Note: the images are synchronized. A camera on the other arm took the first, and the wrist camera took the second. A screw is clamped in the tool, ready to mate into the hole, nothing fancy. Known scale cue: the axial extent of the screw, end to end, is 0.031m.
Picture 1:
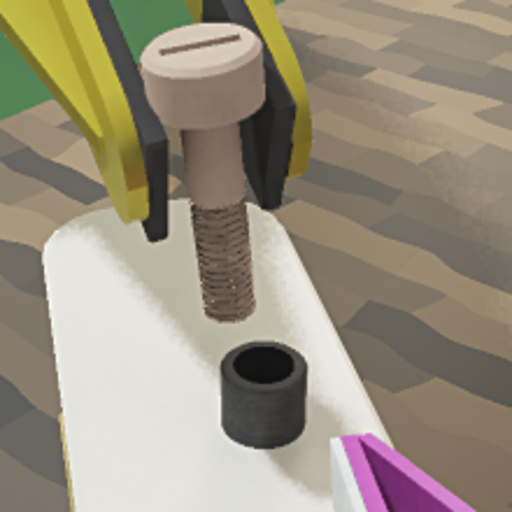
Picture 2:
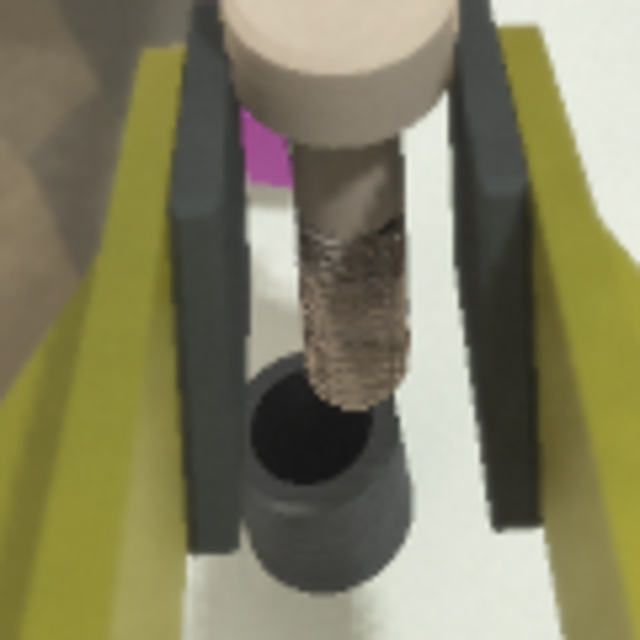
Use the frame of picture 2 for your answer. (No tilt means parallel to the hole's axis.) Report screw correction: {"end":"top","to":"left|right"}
{"end":"top","to":"left"}
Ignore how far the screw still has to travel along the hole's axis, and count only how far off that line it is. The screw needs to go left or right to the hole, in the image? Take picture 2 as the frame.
Left
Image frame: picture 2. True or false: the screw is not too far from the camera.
True
